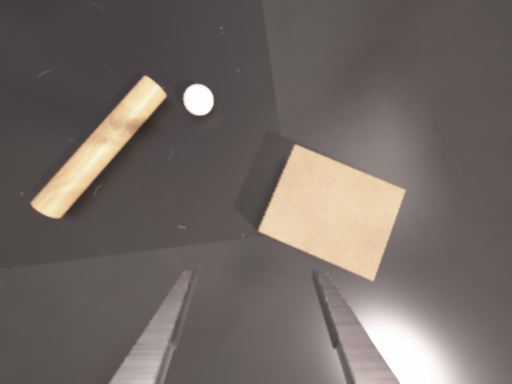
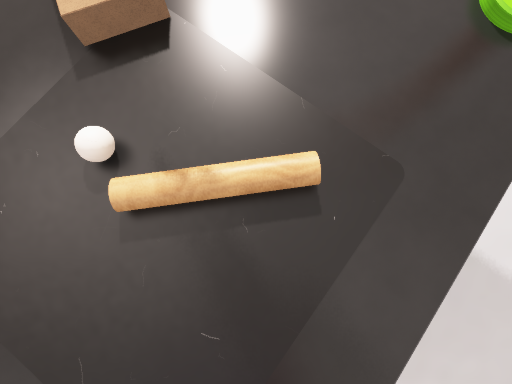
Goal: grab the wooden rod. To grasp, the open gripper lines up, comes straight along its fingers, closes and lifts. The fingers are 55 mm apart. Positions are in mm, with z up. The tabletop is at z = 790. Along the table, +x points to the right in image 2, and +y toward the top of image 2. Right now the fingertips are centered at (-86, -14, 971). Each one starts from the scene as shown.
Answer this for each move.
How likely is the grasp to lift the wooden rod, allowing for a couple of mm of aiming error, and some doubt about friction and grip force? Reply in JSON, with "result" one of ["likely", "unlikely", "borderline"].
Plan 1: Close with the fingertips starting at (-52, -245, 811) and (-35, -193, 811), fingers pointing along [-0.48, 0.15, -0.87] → {"result": "borderline"}
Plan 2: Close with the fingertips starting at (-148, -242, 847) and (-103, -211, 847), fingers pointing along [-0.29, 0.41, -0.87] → {"result": "unlikely"}
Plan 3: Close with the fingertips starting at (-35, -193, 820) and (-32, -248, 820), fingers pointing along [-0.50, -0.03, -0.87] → {"result": "unlikely"}
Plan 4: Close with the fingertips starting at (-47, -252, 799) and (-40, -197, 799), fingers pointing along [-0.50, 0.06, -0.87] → {"result": "likely"}
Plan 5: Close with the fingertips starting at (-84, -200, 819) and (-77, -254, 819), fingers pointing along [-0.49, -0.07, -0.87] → {"result": "unlikely"}
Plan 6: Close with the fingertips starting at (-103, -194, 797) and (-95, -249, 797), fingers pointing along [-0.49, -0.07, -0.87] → {"result": "likely"}
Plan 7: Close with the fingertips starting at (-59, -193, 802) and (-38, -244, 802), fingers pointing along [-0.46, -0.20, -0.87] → {"result": "likely"}
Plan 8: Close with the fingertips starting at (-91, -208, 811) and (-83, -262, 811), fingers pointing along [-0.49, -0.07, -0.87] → {"result": "likely"}
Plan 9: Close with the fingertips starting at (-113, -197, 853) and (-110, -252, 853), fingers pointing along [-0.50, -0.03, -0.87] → {"result": "unlikely"}
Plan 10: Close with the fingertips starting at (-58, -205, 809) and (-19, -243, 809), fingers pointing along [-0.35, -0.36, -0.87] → {"result": "unlikely"}
